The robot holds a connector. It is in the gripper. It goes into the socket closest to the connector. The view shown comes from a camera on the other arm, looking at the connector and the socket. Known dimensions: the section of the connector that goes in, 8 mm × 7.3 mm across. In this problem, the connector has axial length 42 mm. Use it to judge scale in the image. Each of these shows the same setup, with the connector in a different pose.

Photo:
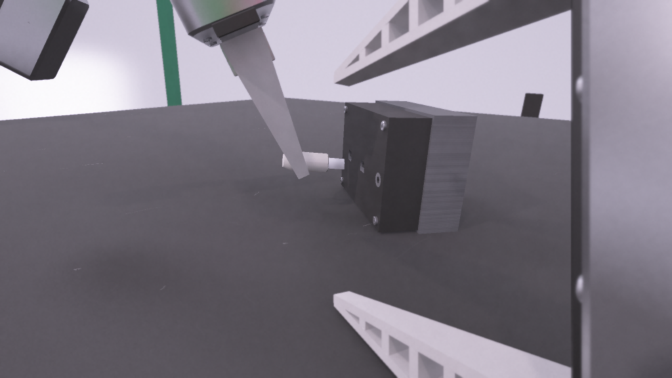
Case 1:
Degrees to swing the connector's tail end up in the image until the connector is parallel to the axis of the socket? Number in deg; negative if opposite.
-5

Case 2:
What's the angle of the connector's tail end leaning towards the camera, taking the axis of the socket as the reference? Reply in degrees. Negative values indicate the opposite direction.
0
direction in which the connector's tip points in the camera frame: [0.97, 0.05, 0.24]

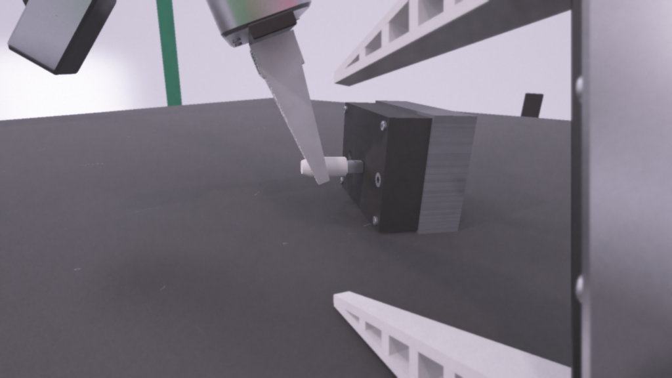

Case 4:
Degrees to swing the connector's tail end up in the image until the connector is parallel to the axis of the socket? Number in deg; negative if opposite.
0

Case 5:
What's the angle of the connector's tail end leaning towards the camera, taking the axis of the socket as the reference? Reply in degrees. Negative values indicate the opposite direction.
0
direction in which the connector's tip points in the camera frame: [0.97, -0.03, 0.23]

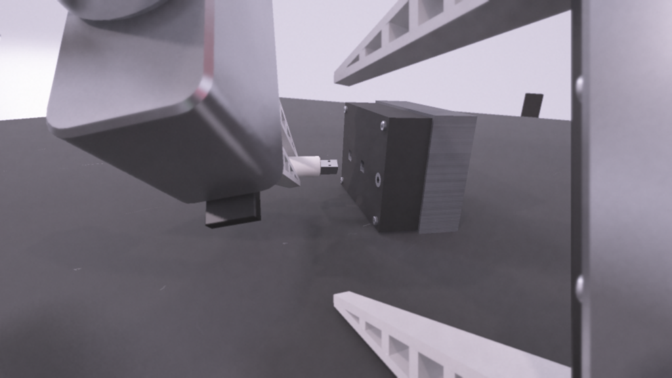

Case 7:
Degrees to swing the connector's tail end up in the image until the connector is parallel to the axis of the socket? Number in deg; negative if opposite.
0

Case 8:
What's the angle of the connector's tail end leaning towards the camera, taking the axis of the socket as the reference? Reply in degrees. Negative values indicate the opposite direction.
-2
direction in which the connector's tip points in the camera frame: [0.98, -0.02, 0.20]

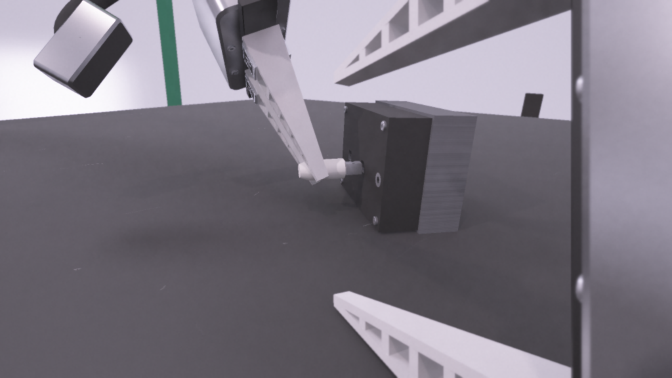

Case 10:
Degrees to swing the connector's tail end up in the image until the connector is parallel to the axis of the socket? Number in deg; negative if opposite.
2

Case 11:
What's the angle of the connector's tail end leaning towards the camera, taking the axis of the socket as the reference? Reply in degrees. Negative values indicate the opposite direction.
-1
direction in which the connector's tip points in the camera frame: [0.97, -0.07, 0.22]

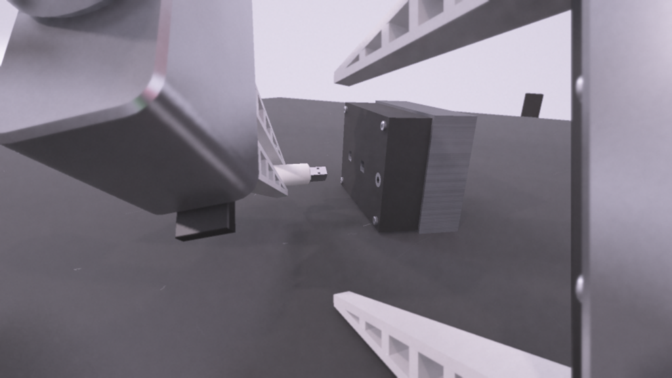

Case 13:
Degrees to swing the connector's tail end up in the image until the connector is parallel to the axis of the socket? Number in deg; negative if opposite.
2

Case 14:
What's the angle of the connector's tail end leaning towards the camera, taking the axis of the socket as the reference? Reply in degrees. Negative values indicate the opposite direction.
6
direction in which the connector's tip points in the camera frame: [0.94, -0.07, 0.33]

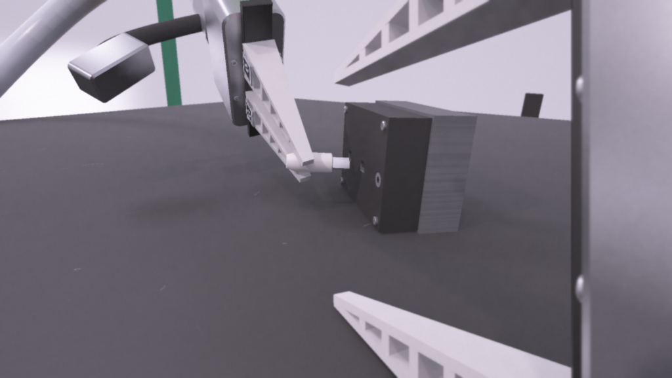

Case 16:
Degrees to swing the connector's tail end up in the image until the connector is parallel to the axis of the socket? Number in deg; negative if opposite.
-3

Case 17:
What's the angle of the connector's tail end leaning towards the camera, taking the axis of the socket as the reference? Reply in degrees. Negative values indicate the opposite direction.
-3
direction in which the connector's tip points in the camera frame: [0.98, 0.02, 0.18]

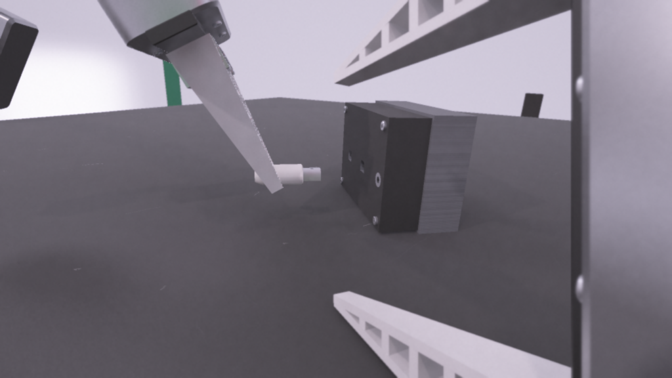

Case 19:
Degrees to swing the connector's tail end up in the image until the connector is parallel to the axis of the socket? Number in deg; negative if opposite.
0

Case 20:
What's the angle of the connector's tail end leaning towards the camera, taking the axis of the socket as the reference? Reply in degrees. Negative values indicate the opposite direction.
-3
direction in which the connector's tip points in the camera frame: [0.98, -0.03, 0.19]
